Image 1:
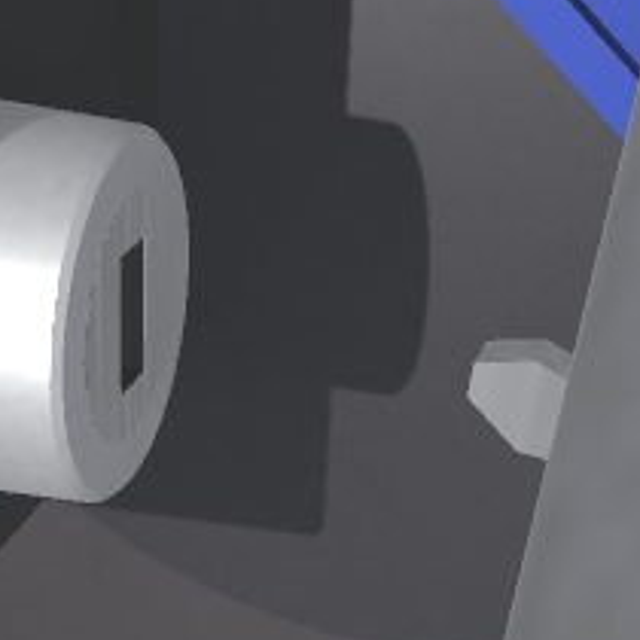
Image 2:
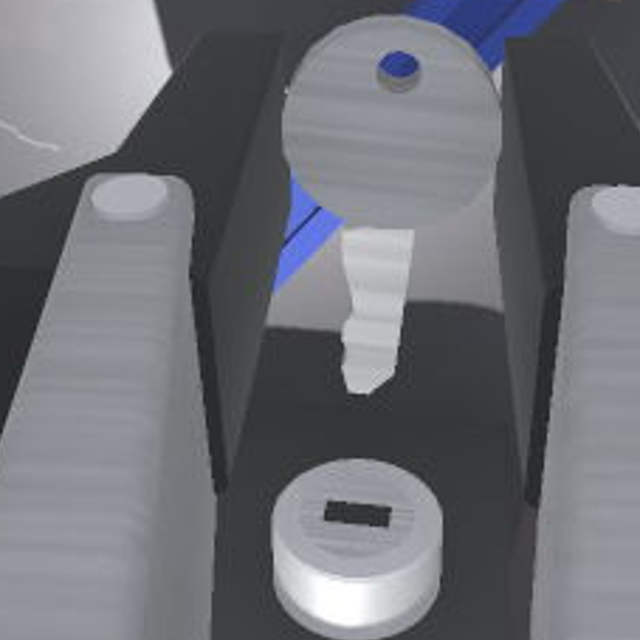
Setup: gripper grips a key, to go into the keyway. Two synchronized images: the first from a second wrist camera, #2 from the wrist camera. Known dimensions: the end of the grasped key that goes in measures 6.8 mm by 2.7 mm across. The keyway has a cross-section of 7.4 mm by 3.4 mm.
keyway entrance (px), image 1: [131, 316]
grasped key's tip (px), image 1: [477, 368]
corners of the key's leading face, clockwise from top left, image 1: [486, 340], [480, 374], [467, 397], [474, 362]
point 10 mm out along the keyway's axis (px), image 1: [338, 348]
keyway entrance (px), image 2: [357, 513]
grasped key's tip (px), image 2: [359, 384]
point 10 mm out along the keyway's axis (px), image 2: [358, 439]
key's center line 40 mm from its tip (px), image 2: [404, 24]
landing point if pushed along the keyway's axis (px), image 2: [357, 512]
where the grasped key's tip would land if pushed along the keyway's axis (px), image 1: [132, 315]

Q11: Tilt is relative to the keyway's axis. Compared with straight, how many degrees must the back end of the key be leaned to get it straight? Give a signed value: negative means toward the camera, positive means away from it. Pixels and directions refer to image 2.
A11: +5°

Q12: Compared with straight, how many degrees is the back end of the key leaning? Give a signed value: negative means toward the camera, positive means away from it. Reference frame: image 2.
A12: -5°

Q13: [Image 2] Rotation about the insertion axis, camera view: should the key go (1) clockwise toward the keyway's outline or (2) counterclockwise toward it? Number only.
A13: 1

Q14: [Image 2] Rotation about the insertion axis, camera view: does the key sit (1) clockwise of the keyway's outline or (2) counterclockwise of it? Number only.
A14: 2
